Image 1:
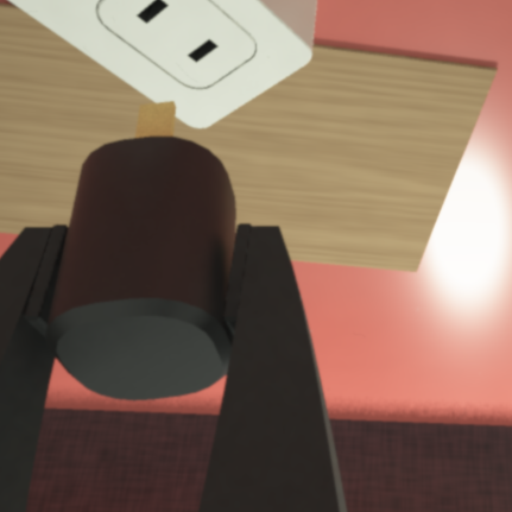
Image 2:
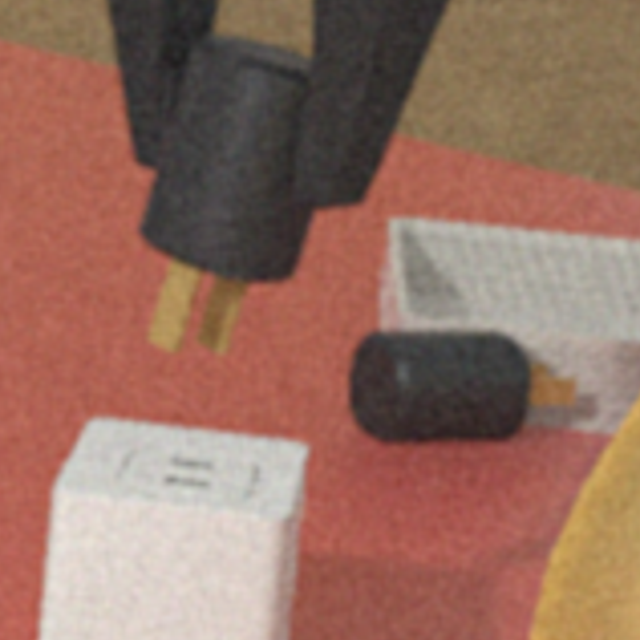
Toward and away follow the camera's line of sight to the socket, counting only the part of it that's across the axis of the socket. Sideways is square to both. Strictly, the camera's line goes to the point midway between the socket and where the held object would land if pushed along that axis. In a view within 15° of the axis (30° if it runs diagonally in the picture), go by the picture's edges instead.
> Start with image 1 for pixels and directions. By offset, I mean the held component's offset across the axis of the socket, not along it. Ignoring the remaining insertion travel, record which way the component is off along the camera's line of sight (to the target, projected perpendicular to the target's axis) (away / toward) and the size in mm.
Away, 4.1 mm
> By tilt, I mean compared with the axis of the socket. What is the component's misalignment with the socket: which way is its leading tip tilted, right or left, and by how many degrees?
Left, 4 degrees
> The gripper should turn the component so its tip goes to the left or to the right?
So the tip goes to the right.
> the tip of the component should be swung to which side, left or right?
right
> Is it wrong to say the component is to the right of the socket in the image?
No
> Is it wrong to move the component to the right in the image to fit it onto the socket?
Yes
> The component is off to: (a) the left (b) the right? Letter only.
b
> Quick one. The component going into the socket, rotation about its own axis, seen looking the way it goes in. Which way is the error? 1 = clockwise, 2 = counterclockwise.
1
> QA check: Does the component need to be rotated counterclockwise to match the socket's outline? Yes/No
Yes
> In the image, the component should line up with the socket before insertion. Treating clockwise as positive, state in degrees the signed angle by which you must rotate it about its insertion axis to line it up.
-36°
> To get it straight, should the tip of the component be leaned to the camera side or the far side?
Lean it 10° to the camera side.
